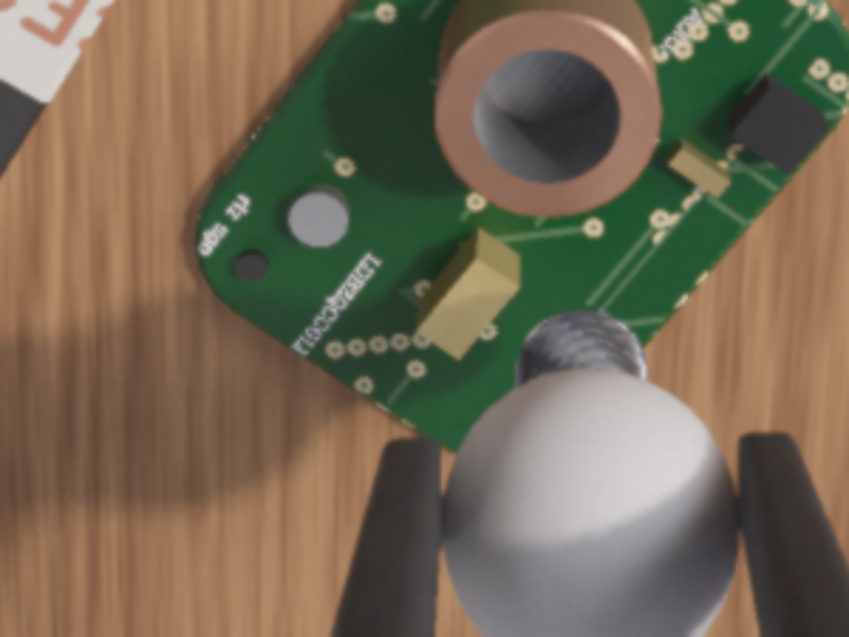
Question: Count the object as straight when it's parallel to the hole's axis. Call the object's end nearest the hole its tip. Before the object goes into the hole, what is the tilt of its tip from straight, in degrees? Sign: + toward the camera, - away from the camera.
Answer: -5°
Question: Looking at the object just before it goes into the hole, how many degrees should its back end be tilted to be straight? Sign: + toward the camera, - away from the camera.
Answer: -5°
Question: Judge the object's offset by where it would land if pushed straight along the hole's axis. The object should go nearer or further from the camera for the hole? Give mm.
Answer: Nearer, 23.9 mm.
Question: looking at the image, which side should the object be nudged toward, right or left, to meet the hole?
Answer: left
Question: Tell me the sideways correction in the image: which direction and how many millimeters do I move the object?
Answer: Left, 2.3 mm
